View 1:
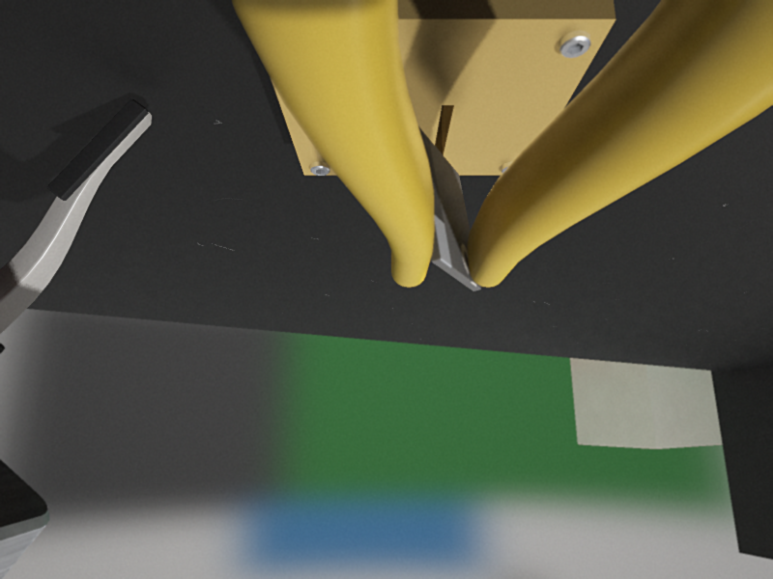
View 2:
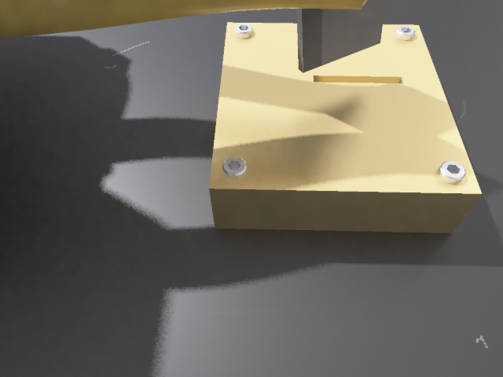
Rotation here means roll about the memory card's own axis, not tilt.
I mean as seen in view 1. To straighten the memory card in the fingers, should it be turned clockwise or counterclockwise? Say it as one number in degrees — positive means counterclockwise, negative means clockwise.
-29
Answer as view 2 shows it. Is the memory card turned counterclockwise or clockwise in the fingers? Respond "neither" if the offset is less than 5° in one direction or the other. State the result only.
Counterclockwise
